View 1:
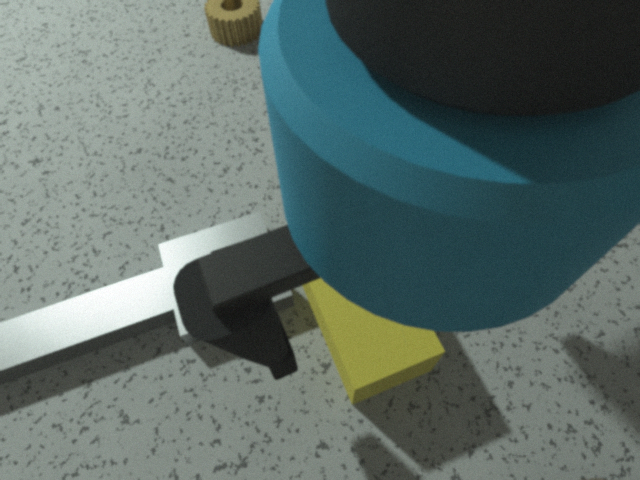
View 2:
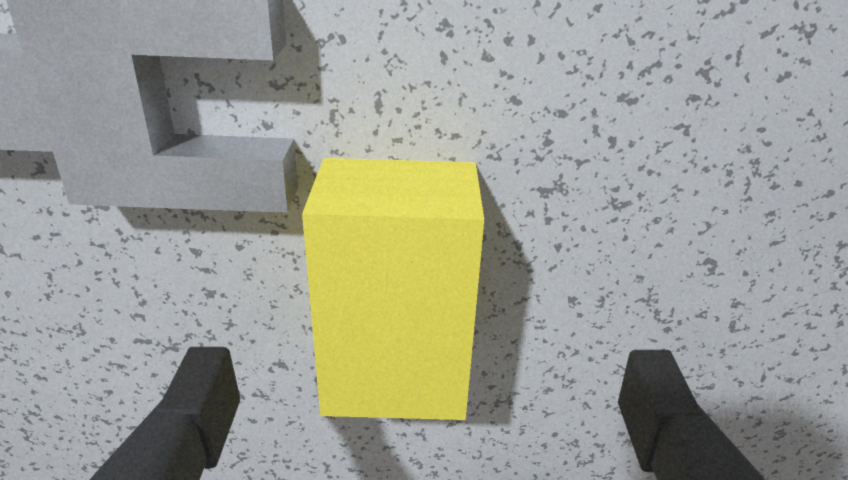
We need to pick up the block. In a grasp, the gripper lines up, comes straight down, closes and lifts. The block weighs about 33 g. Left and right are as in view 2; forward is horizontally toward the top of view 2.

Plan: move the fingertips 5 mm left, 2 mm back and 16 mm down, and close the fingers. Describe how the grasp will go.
It's held firmly, and lifts cleanly.
